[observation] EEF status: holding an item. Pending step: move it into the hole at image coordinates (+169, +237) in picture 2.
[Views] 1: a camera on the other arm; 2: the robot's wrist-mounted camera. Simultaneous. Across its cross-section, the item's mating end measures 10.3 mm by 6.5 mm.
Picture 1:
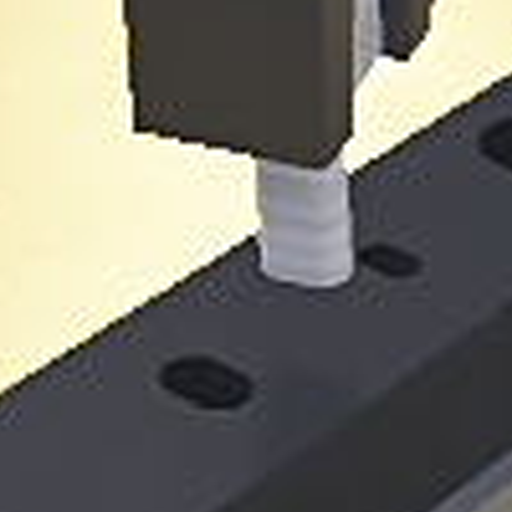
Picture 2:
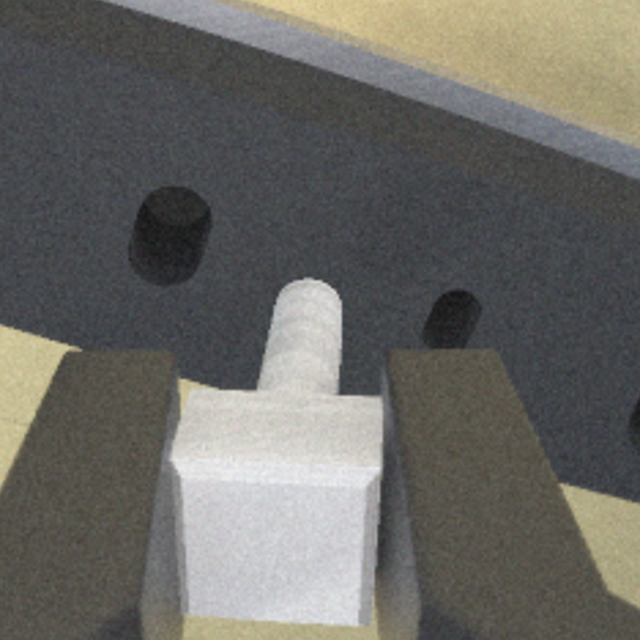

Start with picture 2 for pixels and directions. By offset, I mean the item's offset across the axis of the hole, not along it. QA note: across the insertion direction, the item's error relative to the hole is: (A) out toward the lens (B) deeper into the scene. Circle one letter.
B
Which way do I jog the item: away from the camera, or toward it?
toward
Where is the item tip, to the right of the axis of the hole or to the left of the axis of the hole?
right
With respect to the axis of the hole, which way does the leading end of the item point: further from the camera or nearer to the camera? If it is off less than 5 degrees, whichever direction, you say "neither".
neither
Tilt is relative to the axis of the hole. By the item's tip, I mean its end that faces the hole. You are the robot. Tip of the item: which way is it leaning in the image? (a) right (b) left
a
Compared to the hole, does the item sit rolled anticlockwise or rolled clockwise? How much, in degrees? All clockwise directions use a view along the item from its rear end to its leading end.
anticlockwise, 19 degrees
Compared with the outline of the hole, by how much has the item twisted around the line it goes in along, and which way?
Anticlockwise, 19°.
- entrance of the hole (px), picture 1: (206, 382)
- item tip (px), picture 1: (307, 265)
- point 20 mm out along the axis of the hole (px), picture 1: (203, 228)
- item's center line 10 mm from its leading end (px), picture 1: (301, 192)
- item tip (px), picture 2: (308, 327)
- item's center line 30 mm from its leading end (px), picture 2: (280, 511)
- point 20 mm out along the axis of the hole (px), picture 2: (149, 332)
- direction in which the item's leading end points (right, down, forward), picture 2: [0.11, -0.42, 0.90]
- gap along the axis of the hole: 8.1 mm
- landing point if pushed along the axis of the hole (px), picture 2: (306, 289)
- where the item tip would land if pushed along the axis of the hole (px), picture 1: (307, 325)
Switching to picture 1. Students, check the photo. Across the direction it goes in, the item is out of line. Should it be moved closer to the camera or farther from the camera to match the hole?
Closer
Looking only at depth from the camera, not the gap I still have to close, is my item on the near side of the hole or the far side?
It's on the far side.
